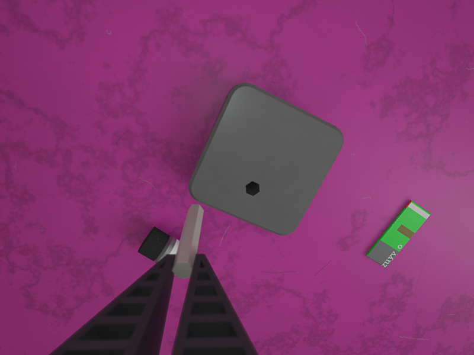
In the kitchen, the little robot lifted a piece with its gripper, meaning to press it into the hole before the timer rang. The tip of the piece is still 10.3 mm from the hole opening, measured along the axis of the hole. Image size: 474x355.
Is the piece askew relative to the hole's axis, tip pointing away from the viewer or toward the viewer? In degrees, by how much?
4° toward

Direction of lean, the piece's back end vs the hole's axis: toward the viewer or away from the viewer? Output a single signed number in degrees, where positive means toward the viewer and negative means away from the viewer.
-4

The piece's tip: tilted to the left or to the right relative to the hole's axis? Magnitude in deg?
2° right

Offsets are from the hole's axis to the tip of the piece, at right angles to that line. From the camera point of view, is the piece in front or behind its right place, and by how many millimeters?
Behind, 6.6 mm

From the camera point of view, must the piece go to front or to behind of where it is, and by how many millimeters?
To front, 6.6 mm

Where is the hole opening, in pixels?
(252, 188)

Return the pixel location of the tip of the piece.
(195, 210)

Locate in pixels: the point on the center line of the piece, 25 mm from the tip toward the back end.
(190, 233)

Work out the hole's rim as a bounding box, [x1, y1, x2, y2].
[245, 181, 259, 195]

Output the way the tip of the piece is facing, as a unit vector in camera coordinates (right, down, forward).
[-0.03, -0.34, 0.94]

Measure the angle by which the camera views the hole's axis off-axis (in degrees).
19

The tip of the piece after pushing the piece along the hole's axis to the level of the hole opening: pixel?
(197, 204)
